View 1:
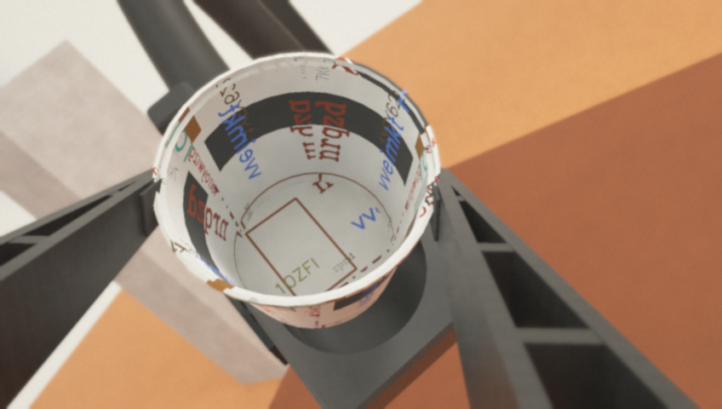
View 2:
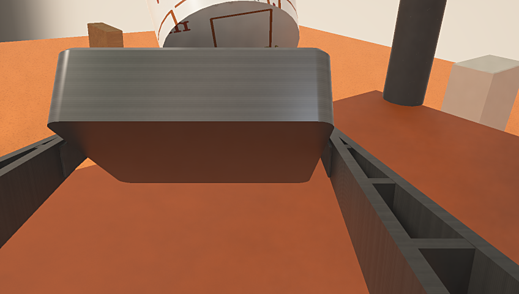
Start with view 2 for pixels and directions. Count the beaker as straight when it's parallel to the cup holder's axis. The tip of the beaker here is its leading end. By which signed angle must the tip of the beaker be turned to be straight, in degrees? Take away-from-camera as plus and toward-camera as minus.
+6°
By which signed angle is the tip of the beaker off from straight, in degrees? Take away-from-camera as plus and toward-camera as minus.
-6°
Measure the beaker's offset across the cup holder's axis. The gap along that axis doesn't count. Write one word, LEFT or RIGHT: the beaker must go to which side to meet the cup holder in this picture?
LEFT
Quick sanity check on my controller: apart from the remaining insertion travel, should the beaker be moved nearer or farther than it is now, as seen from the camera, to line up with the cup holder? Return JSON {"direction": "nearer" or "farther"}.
{"direction": "farther"}
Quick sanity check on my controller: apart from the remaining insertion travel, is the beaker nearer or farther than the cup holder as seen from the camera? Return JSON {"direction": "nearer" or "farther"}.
{"direction": "nearer"}
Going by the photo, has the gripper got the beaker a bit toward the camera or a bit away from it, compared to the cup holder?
A bit toward the camera, 6.4 mm.
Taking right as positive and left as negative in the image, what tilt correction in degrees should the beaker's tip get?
-10°
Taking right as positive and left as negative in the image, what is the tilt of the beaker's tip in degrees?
10°
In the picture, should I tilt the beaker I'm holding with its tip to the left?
Yes
